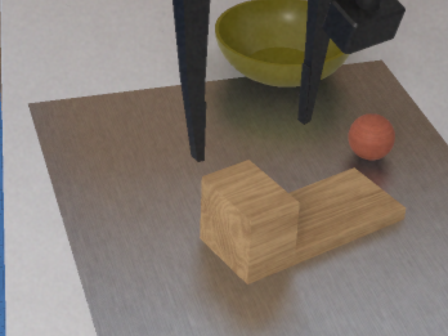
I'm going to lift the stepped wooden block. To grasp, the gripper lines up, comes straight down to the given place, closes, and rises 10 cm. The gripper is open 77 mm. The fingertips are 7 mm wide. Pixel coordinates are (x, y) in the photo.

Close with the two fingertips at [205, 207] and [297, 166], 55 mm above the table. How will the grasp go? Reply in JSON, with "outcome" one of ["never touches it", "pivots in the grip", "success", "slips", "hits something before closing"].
{"outcome": "never touches it"}
